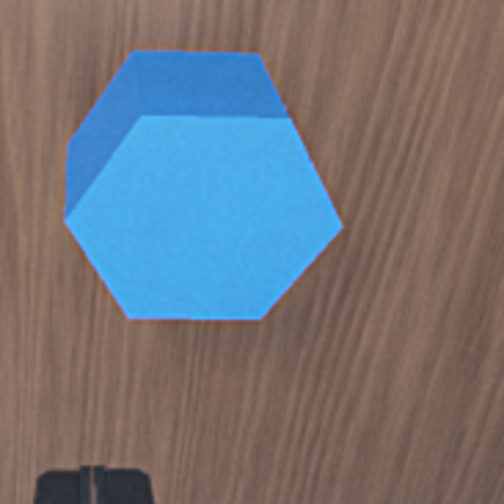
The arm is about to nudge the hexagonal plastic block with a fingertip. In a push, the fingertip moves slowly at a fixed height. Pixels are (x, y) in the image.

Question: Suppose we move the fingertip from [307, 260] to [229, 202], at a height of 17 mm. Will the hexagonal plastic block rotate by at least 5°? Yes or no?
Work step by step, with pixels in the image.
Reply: In the image, it goes mostly left.
The center of mass is at [194, 182]. Projected to the push's height, it's at [193, 175].
The push's line passes through the center of mass.
Pushing left, through the center of mass, slides it with almost no turn.
Answer: No
